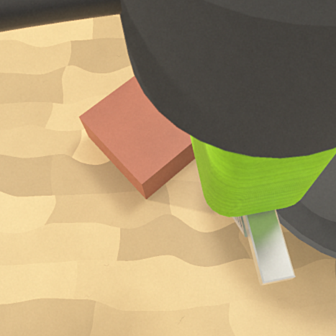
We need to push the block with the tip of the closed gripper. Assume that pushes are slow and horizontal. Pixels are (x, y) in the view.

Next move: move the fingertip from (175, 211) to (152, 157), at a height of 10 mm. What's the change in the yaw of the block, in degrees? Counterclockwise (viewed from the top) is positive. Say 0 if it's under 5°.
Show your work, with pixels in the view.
In the view, it goes mostly up.
The center of mass is at (143, 134). Projected to the push's height, it's at (144, 138).
The push's line passes through the center of mass.
Pushing up, through the center of mass, slides it with almost no turn.
Answer: 0
